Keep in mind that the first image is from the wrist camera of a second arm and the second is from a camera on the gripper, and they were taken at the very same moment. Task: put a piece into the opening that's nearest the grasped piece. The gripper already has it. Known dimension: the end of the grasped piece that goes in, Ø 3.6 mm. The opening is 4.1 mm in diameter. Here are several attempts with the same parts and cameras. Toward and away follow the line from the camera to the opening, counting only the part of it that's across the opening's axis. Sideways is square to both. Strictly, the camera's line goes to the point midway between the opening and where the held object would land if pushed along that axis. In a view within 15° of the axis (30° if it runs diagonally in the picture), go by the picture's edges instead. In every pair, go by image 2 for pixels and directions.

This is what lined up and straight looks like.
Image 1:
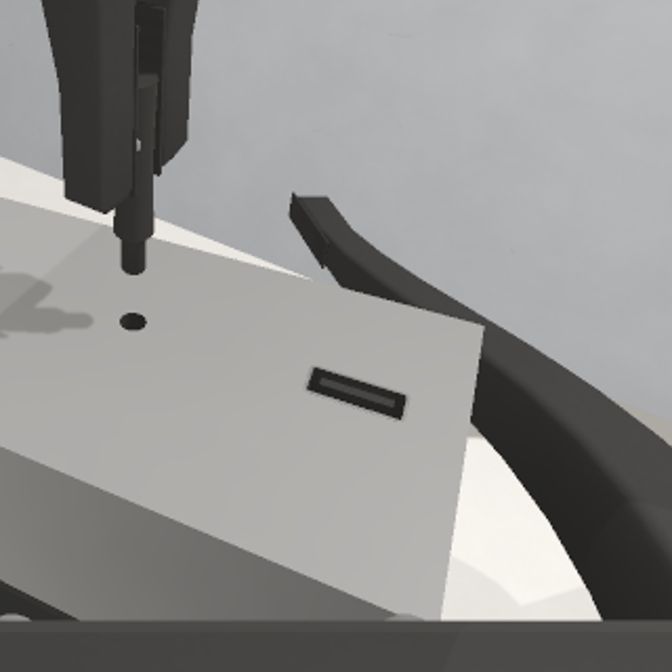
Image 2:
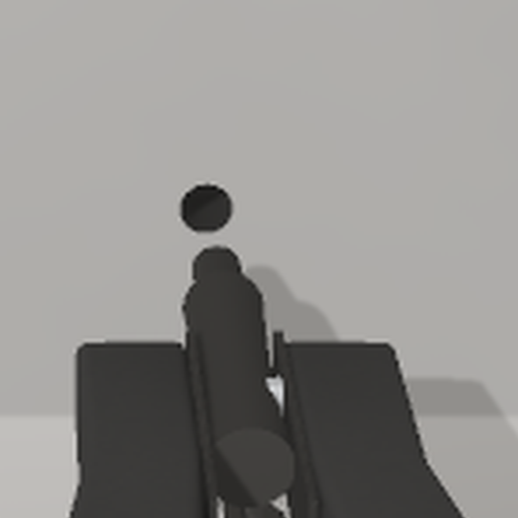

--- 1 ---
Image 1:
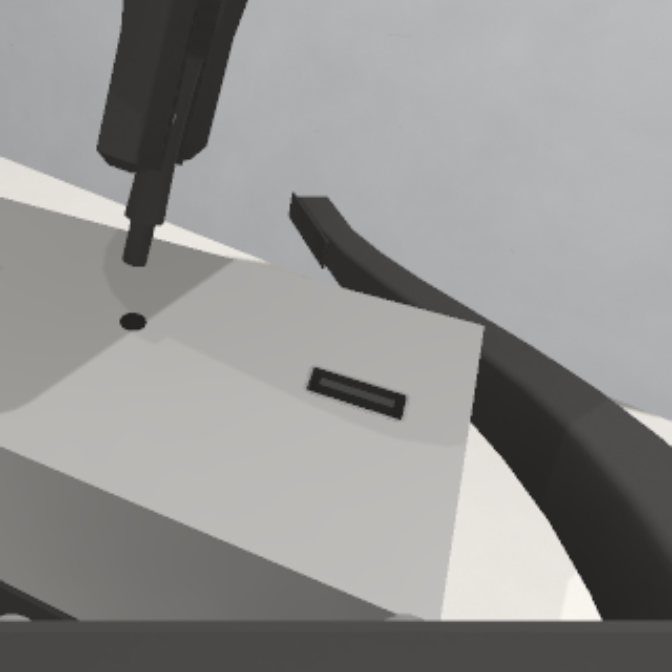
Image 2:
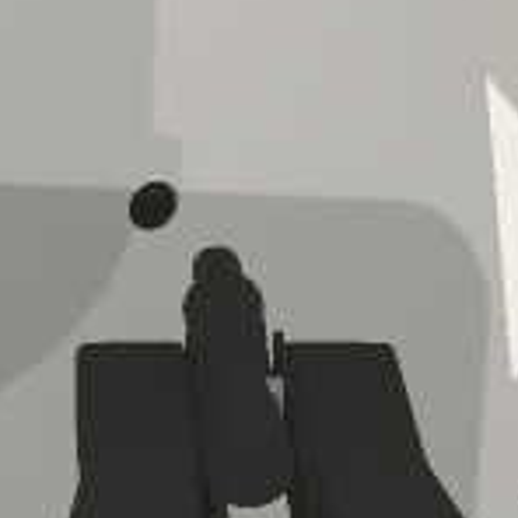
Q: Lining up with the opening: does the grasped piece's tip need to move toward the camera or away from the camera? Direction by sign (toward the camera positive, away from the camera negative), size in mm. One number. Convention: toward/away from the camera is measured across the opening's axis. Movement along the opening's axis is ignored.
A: -0.1

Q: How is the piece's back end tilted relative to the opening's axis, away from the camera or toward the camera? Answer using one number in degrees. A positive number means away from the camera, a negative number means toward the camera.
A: -15

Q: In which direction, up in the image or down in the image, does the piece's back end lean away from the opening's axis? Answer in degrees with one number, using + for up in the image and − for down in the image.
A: -15

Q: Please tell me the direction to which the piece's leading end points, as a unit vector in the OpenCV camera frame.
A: [0.00, -0.43, 0.90]

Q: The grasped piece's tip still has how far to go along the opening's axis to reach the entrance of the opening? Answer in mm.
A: 11.7 mm
